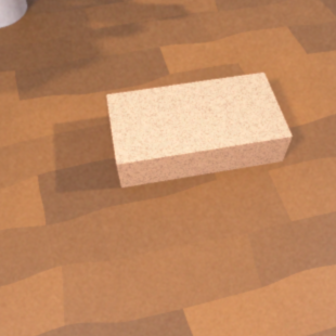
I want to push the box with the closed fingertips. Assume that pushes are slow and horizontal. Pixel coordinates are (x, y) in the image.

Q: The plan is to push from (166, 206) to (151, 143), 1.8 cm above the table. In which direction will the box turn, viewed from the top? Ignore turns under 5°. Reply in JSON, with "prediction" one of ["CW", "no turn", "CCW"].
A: {"prediction": "CW"}
